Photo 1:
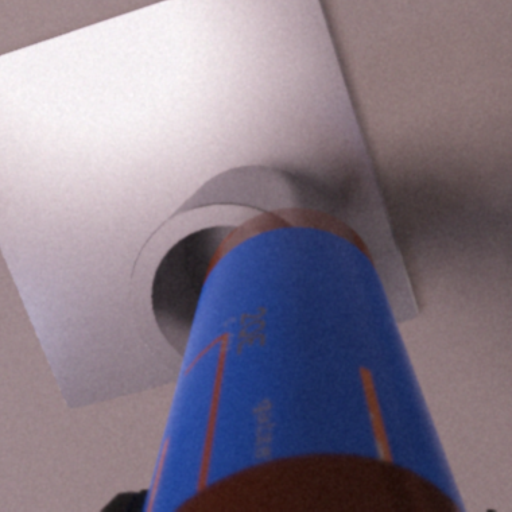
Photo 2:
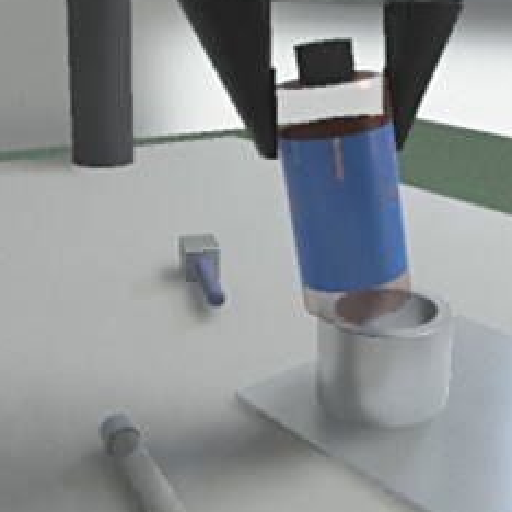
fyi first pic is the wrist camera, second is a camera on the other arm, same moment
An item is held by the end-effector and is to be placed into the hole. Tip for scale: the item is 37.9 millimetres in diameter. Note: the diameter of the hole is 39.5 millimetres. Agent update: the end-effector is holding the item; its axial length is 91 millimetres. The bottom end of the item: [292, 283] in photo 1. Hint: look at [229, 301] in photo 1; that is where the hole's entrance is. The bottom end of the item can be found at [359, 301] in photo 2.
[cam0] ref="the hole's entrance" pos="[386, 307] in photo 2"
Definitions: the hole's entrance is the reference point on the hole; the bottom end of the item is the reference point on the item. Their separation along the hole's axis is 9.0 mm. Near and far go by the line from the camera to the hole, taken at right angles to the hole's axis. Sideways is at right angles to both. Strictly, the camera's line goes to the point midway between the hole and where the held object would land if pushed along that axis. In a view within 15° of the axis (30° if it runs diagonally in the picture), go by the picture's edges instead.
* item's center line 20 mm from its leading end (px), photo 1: [294, 340]
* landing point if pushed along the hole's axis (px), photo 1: [296, 265]
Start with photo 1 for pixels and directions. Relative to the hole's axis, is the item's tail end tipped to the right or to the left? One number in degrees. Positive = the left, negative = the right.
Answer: -10
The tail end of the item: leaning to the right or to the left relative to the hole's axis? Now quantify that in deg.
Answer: 10° right
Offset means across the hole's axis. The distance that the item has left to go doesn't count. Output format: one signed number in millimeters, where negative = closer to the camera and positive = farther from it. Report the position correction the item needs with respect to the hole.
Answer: 15.3
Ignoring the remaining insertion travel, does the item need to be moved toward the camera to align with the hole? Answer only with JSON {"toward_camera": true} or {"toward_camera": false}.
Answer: {"toward_camera": false}
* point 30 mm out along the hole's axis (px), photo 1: [189, 385]
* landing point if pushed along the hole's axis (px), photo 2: [358, 325]
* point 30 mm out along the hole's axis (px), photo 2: [389, 231]
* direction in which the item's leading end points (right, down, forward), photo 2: [0.11, 0.96, 0.27]
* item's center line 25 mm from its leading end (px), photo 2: [349, 234]
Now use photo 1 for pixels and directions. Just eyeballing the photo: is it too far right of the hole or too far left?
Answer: It's too far right.
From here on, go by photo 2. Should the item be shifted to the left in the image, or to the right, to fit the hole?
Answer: It should be shifted to the right.
